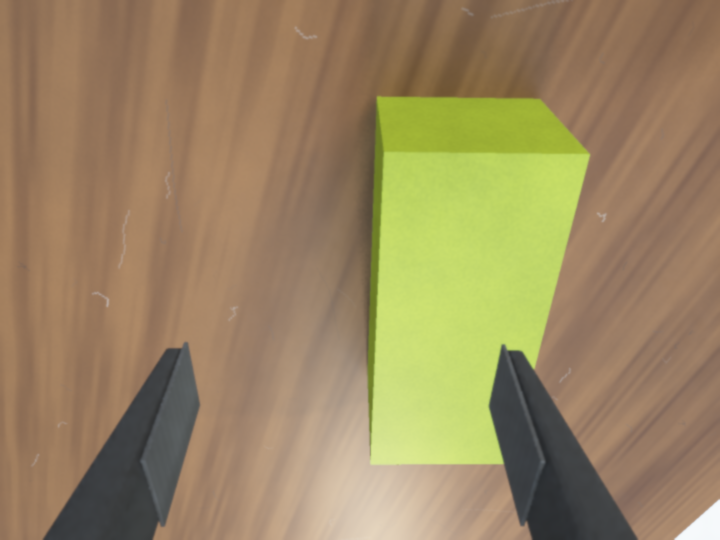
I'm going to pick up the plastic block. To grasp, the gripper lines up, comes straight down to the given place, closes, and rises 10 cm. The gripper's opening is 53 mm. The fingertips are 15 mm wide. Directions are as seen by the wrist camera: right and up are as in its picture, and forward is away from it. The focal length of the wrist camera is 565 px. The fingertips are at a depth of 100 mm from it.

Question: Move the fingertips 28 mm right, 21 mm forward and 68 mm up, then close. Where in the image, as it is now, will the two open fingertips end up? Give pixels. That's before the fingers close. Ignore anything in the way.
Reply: [354, 37] and [601, 42]

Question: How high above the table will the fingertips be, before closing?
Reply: 14 mm

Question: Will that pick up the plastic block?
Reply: No.

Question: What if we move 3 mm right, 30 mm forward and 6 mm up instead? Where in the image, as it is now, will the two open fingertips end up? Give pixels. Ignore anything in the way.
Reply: [246, 325] and [476, 326]

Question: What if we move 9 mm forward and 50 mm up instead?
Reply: [208, 102] and [483, 106]
